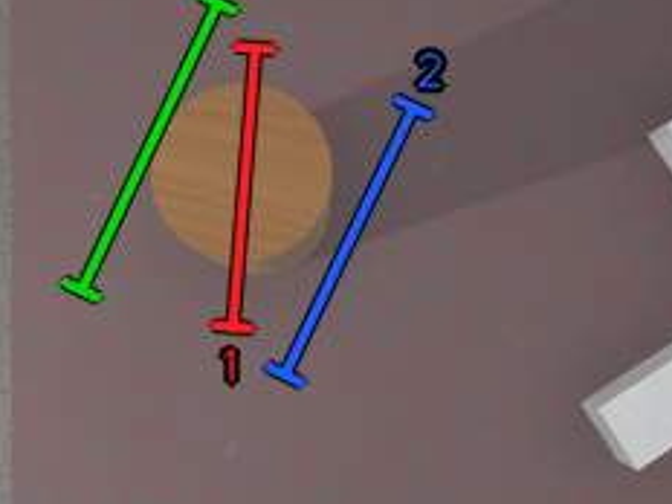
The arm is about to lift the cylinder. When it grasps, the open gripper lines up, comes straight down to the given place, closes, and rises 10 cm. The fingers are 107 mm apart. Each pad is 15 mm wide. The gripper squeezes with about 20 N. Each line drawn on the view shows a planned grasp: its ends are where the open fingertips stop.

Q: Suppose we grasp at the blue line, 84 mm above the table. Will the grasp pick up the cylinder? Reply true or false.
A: false
